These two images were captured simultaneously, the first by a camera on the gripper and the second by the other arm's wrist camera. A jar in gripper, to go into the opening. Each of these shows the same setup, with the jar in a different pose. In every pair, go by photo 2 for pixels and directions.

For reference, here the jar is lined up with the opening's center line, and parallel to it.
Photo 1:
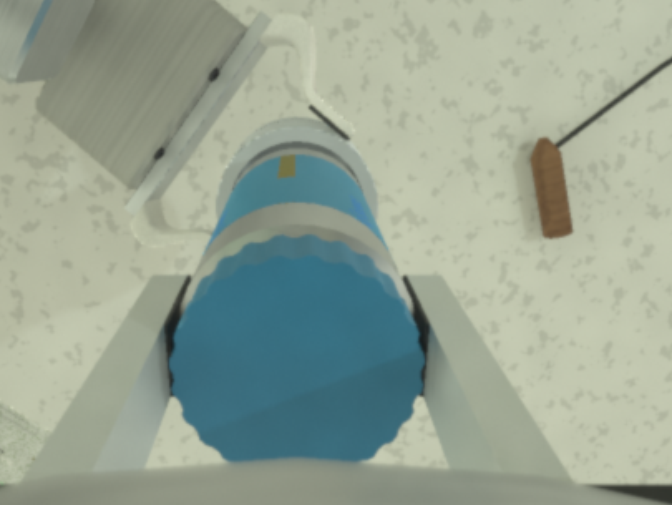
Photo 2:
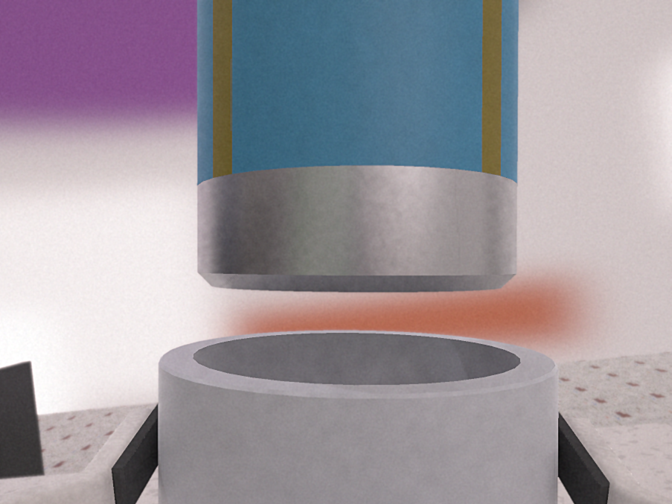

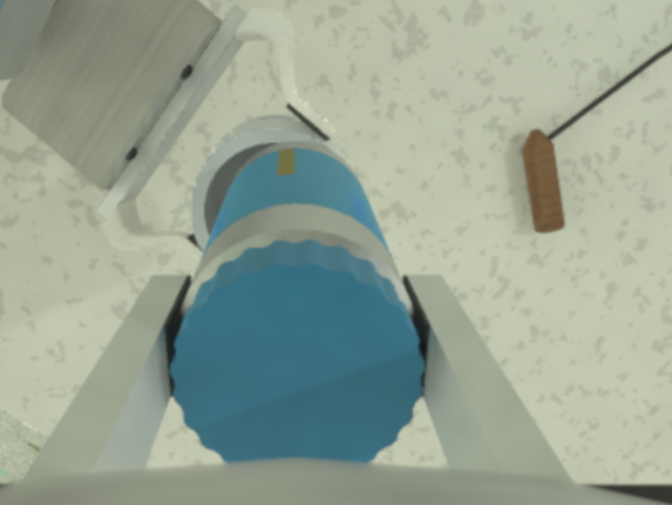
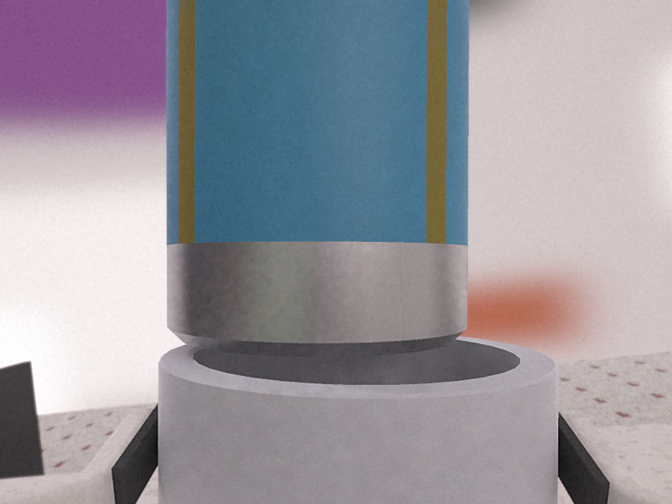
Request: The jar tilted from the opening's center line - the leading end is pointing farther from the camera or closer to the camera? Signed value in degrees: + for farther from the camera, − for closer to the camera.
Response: 0
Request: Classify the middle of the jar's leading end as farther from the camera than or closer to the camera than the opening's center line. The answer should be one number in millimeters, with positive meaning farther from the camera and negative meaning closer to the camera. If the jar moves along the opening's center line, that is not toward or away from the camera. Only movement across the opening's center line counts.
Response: +4.8
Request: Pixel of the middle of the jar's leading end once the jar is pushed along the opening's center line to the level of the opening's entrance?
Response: x=316, y=346
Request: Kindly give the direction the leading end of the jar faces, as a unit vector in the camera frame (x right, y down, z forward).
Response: [0.00, 1.00, 0.01]
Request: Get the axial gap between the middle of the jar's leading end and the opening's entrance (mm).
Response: 1.8 mm

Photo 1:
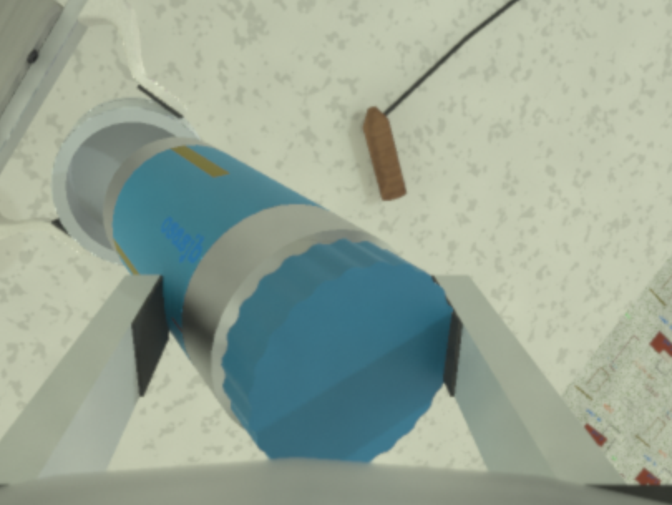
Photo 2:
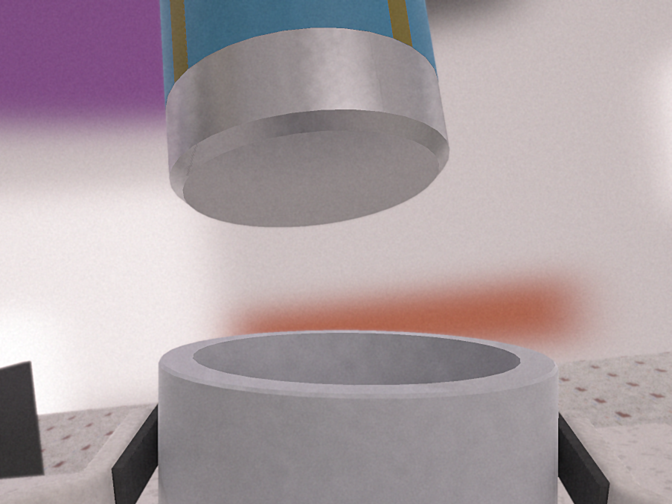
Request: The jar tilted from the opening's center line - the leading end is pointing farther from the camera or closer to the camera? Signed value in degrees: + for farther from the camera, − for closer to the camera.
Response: -13
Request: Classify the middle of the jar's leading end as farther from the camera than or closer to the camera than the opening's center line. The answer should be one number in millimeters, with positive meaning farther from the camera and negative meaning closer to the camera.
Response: +10.0
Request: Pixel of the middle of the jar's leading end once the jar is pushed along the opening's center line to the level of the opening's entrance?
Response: x=311, y=342
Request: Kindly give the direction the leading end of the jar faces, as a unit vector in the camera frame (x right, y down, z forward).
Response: [0.10, 0.97, -0.22]
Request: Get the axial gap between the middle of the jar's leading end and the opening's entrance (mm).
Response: 26.0 mm

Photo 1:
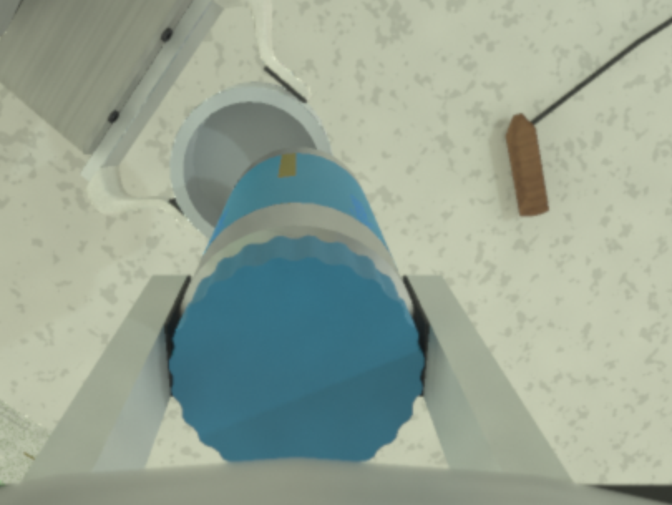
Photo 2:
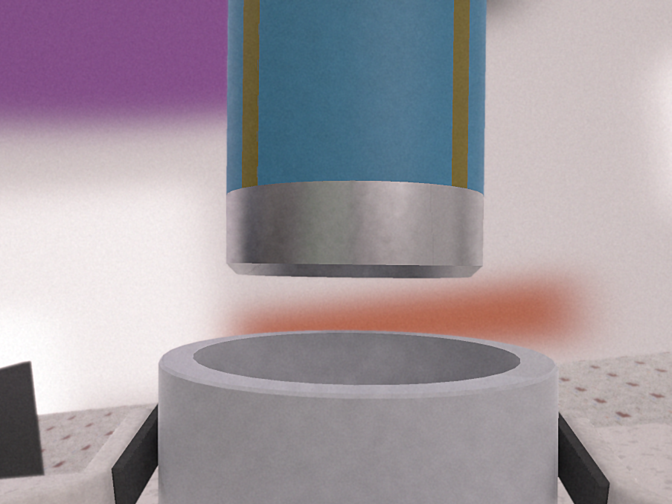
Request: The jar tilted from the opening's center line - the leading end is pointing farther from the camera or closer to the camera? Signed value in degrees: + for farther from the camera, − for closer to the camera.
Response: 0
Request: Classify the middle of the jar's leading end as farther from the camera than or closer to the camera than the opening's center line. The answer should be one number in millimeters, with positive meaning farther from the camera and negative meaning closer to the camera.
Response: +19.9
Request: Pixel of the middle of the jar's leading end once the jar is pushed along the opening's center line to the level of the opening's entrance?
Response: x=352, y=335
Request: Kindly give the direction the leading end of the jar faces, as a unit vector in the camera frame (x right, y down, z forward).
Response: [-0.01, 1.00, 0.01]
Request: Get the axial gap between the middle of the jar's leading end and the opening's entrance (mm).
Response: 11.2 mm
